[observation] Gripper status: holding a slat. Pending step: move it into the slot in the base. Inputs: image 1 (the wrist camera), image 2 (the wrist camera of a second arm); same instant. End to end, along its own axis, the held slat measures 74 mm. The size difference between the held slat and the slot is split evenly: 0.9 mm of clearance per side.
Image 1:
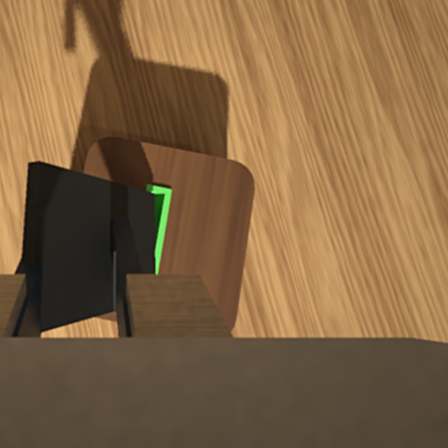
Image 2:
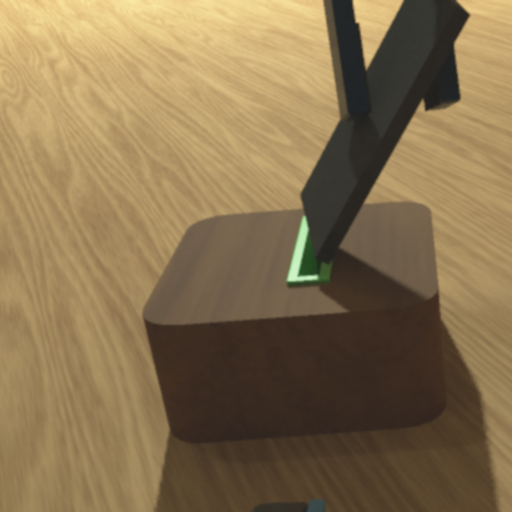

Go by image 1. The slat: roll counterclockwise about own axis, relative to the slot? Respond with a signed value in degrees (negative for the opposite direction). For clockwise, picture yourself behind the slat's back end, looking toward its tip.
11.5

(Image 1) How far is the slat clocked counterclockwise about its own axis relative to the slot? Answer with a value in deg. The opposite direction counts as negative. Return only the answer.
11.5

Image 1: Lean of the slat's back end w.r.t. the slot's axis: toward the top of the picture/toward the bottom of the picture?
Up

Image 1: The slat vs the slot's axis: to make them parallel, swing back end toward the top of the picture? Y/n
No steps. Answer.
No

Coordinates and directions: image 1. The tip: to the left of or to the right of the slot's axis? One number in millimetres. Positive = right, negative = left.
0
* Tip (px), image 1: (150, 244)
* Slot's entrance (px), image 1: (149, 242)
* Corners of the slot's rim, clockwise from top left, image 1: (151, 190), (165, 193), (147, 296), (133, 293)
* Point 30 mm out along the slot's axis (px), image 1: (162, 251)
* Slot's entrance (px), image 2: (314, 244)
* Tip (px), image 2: (313, 227)
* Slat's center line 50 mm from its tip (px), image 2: (397, 73)
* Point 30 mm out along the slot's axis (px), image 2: (301, 143)
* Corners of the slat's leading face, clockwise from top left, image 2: (299, 194), (312, 200), (328, 265), (314, 259)
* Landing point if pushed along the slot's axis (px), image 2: (315, 244)
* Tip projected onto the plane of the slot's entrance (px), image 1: (149, 243)
